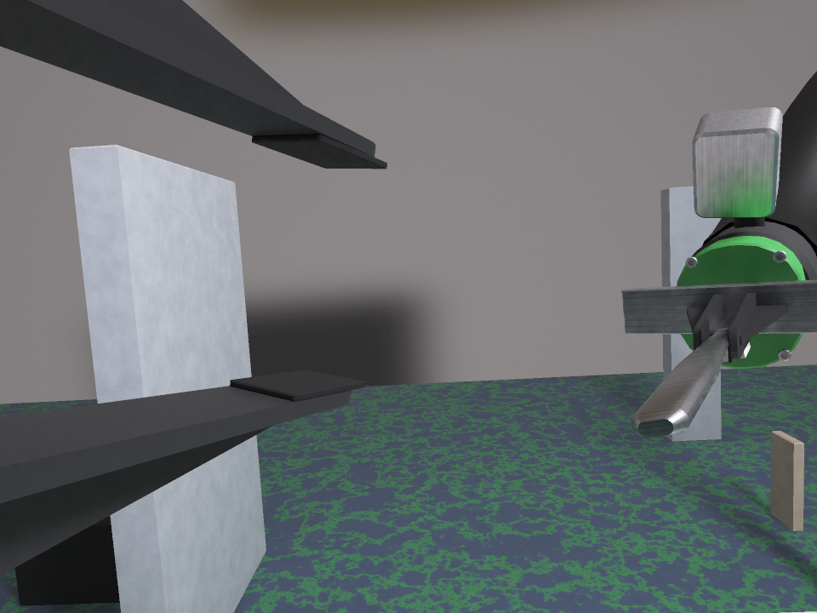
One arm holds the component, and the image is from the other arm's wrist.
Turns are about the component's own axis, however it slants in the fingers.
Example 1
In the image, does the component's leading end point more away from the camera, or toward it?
toward

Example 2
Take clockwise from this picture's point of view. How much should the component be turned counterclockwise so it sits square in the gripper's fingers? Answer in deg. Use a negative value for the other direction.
-12.7

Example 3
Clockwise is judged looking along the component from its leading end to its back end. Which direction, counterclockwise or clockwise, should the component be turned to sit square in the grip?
clockwise
